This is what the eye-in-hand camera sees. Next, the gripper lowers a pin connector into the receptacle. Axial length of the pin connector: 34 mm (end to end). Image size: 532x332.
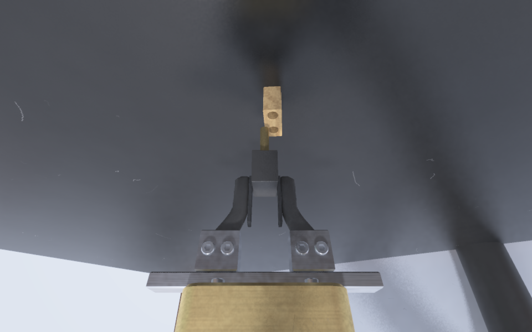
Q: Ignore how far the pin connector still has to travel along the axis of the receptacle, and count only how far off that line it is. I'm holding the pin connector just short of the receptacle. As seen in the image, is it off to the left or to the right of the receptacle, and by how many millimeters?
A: To the left, 5 mm
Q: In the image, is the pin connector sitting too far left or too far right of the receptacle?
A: Left
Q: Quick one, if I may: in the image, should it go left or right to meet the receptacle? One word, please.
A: right
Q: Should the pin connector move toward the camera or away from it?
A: toward
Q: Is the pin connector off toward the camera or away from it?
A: away
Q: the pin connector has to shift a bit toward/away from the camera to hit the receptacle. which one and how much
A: toward, 5 mm
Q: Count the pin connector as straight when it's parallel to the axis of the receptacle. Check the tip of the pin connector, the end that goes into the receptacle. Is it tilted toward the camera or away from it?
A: Toward the camera
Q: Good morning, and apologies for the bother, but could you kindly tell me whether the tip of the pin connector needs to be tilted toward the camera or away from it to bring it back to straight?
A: Away
